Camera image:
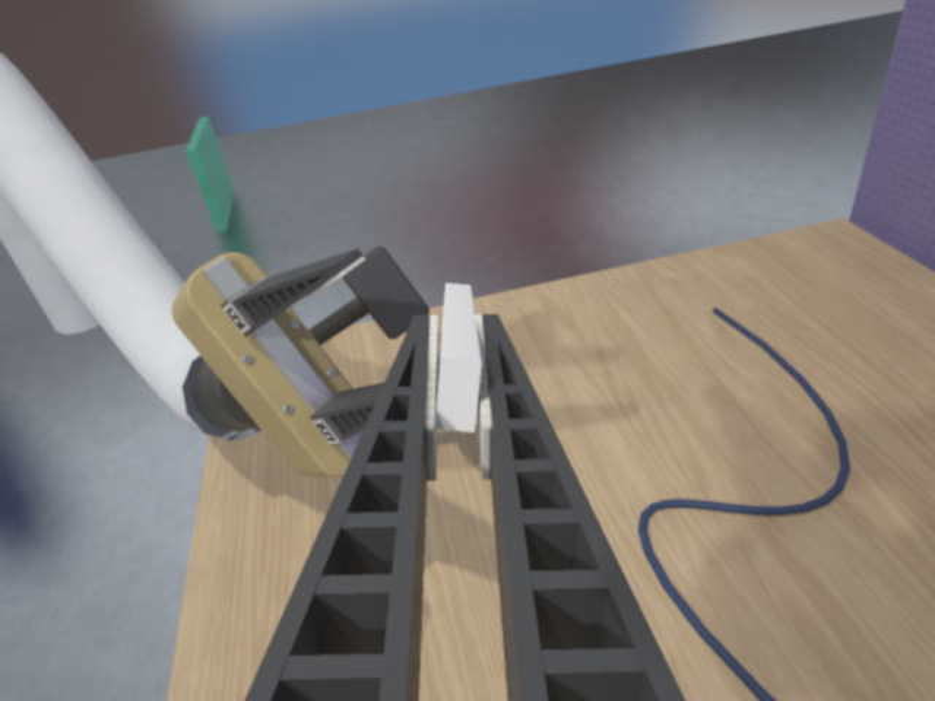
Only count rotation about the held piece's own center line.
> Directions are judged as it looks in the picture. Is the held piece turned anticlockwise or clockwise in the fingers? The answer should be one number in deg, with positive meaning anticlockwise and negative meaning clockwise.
-6.1
